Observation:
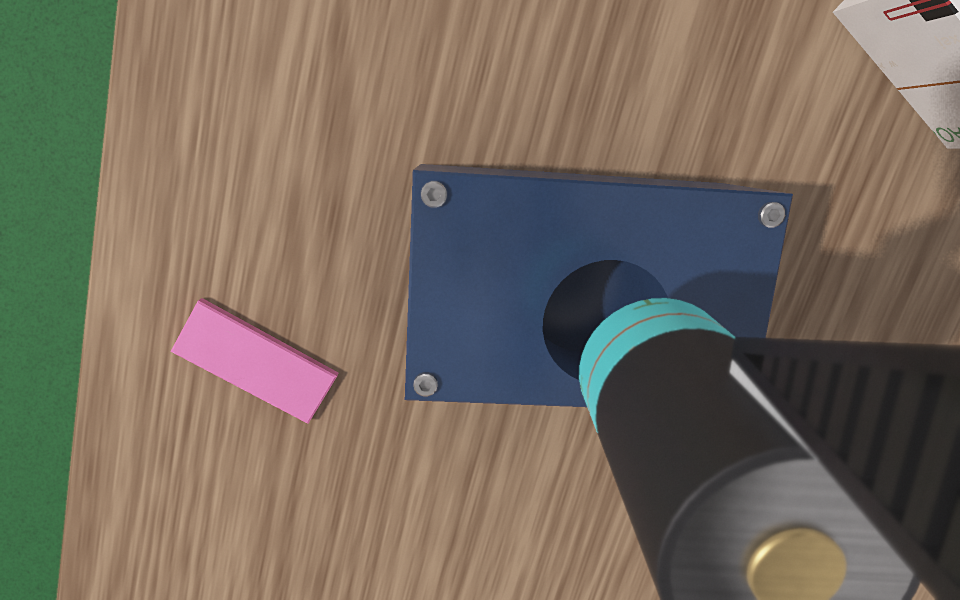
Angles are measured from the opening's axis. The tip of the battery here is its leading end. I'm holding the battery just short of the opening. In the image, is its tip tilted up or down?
Up
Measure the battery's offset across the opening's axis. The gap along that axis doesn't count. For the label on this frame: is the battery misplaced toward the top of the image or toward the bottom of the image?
Bottom
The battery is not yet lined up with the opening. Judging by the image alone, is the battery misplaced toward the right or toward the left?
Toward the right
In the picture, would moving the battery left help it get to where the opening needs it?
Yes
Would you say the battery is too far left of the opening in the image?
No
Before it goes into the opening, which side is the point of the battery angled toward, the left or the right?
It's angled toward the right.
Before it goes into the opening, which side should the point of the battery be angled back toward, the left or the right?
It should be angled back toward the left.
